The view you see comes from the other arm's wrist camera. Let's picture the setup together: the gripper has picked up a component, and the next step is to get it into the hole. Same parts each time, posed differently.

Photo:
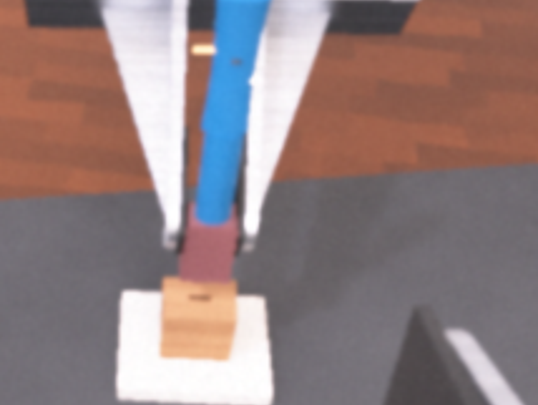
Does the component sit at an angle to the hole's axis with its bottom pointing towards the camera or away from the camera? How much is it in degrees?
0°
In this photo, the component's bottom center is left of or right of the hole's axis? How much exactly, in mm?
0.0 mm
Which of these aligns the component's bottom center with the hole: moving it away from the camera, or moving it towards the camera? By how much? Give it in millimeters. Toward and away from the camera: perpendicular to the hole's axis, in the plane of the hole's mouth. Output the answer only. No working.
0.0 mm
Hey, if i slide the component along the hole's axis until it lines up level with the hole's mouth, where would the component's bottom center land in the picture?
(200, 297)

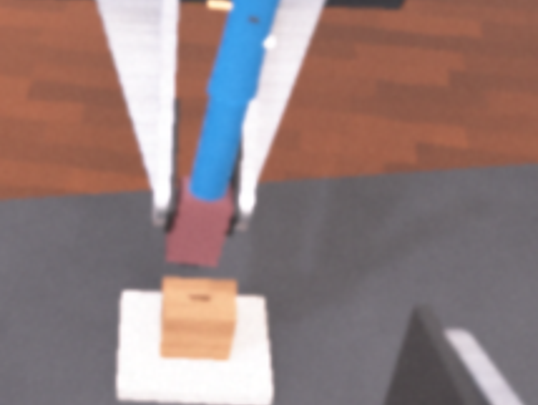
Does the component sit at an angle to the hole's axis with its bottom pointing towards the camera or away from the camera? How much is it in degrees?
3° towards
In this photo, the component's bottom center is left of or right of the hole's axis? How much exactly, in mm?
4.6 mm left
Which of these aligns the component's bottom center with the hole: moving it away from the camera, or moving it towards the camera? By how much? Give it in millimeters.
4.3 mm away
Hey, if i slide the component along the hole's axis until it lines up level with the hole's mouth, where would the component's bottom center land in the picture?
(183, 306)
